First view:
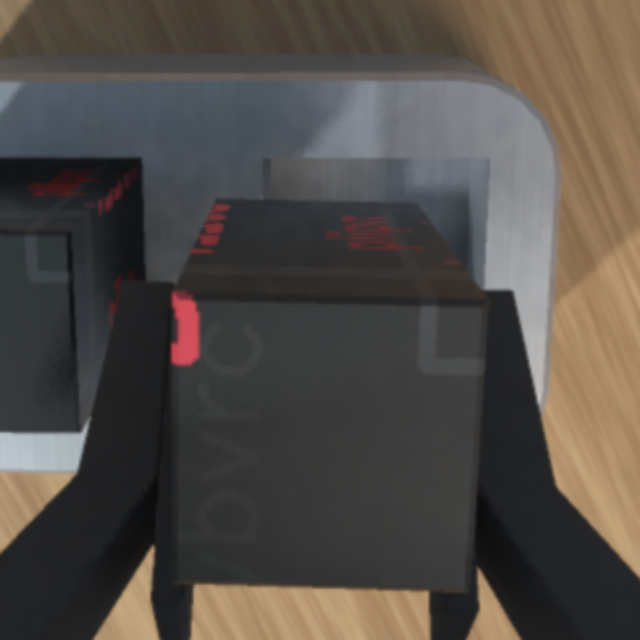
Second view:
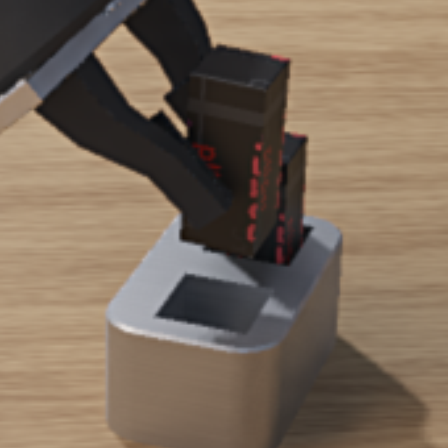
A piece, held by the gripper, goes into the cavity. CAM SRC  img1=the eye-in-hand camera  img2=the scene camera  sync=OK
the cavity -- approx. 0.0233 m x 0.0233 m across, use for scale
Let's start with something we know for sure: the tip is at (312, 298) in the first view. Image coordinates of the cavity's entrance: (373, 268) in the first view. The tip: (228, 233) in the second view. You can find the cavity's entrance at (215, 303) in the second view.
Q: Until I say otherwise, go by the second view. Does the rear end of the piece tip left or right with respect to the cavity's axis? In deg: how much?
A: 2 deg right
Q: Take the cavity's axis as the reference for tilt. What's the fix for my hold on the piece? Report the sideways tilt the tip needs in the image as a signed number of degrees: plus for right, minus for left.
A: 2°
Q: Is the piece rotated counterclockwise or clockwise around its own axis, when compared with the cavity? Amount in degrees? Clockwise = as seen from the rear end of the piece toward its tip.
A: 1 deg clockwise
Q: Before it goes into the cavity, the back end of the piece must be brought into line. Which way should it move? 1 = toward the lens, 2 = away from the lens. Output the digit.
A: 2
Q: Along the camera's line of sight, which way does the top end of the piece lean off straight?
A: Toward the camera
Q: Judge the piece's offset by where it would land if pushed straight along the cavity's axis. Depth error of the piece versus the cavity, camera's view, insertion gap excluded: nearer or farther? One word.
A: farther
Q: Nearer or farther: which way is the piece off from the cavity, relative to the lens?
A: Farther
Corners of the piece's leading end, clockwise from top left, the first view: (220, 202), (411, 206), (402, 390), (218, 386)
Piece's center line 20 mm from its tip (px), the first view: (317, 349)
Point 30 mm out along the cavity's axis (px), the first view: (387, 348)
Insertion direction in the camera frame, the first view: [0.06, -0.28, 0.96]
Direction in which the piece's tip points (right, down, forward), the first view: [0.03, -0.23, 0.97]
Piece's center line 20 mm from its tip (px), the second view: (233, 159)
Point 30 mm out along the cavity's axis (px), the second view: (218, 192)
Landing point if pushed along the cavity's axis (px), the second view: (226, 291)
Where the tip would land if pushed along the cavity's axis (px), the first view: (314, 260)
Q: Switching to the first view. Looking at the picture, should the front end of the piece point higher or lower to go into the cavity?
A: higher
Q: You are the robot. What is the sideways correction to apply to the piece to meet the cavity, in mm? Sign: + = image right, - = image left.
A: +6.3 mm
